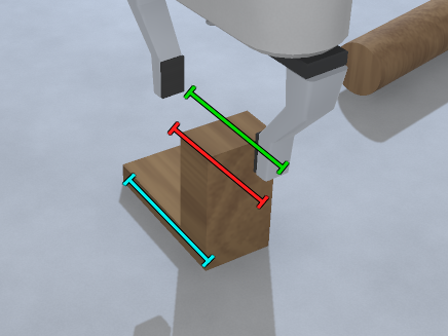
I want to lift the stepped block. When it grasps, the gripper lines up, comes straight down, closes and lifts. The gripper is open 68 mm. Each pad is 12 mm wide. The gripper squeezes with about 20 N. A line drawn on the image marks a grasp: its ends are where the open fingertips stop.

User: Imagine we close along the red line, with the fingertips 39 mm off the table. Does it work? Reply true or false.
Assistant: true
